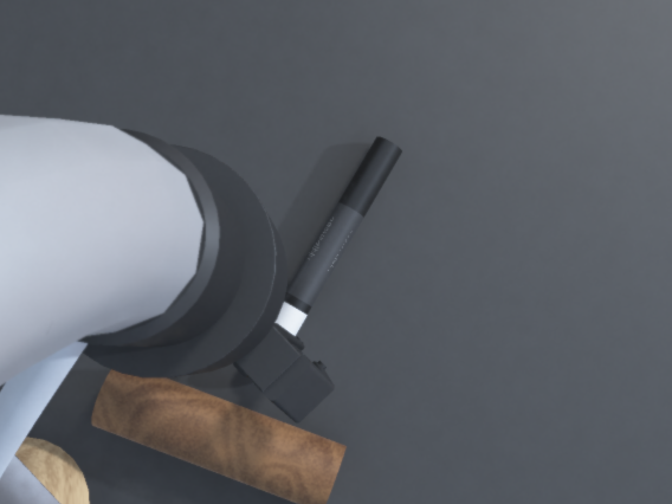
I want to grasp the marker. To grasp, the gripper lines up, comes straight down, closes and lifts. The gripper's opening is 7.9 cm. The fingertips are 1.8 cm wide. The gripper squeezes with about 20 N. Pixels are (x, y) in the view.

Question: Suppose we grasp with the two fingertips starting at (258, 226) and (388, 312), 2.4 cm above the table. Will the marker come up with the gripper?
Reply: No
